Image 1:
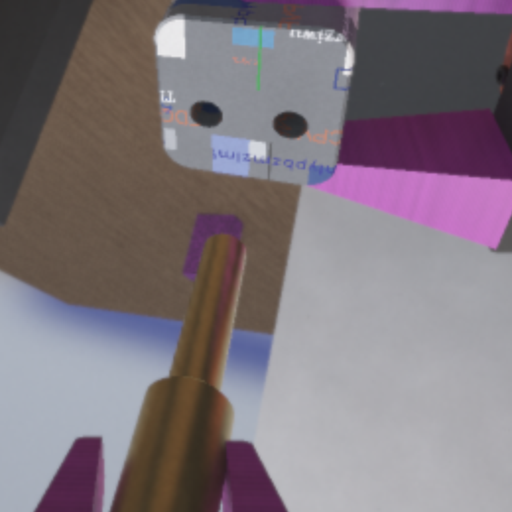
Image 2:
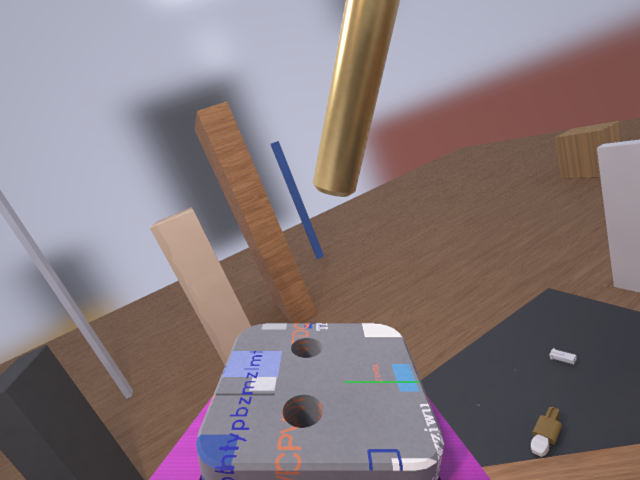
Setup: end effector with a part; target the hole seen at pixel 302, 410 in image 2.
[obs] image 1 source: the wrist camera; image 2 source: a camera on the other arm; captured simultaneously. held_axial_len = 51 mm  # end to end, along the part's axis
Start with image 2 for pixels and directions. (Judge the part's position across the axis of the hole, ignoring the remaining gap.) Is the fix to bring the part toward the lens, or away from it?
Toward the lens, 5.2 mm.
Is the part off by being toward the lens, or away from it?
Away from the lens, 5.2 mm.
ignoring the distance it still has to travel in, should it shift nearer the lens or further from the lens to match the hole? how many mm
nearer the lens, 5.2 mm
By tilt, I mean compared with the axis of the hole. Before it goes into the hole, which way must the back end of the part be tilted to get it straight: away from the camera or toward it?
The back end must be tilted 3° away from the camera.
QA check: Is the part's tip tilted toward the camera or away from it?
The tip is tilted 3° away from the camera.
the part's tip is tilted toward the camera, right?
no
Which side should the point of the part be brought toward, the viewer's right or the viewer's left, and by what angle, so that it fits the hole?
The viewer's right, 11°
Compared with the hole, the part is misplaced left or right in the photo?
Right
